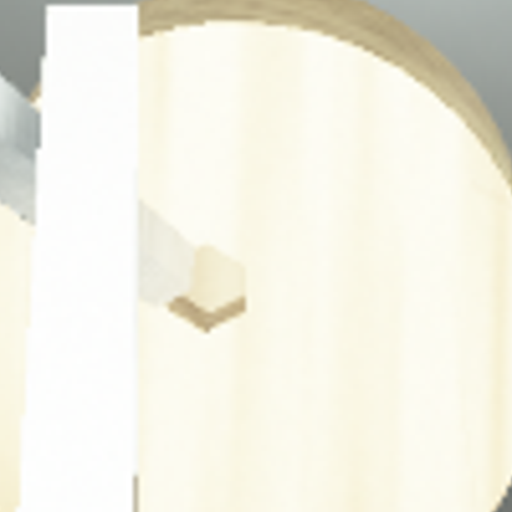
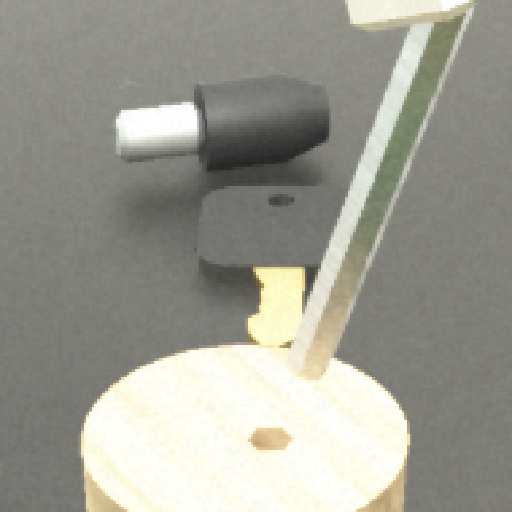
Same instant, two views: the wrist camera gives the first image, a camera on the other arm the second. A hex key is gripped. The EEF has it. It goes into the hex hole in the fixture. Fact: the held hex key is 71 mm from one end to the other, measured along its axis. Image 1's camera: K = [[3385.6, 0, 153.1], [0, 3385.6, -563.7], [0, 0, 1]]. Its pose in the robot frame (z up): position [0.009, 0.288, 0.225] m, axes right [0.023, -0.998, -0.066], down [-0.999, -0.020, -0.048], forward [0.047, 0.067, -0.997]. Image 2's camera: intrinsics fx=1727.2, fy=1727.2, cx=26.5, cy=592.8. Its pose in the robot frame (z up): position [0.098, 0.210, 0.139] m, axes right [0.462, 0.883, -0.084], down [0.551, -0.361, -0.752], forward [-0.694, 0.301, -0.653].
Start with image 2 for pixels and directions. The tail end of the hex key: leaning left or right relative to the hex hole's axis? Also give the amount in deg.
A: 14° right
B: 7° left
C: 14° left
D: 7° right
A
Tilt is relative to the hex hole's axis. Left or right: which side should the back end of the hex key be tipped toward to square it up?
Left
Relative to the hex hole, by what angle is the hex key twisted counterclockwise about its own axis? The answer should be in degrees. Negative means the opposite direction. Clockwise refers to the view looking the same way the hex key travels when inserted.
1
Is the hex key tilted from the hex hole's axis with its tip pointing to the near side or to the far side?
far side
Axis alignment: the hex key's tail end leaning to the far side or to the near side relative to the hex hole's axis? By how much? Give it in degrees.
11° to the near side
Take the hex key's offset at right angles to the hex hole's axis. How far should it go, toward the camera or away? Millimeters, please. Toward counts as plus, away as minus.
-1.3 mm
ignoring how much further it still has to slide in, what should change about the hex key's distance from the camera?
make it farther
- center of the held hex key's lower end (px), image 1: (157, 266)
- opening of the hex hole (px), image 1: (206, 287)
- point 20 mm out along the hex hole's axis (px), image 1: (187, 364)
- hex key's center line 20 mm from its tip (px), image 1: (98, 220)
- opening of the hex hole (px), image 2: (270, 439)
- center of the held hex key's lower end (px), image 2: (306, 367)
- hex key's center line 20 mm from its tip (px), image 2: (361, 224)
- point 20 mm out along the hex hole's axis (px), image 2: (272, 281)
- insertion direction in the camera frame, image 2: [0.08, 0.75, 0.65]
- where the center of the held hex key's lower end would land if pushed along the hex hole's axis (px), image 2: (304, 446)
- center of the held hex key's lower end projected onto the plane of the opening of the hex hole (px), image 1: (168, 231)
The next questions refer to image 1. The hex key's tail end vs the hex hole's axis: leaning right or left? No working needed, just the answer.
left
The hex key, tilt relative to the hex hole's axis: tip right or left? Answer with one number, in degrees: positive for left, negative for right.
-5
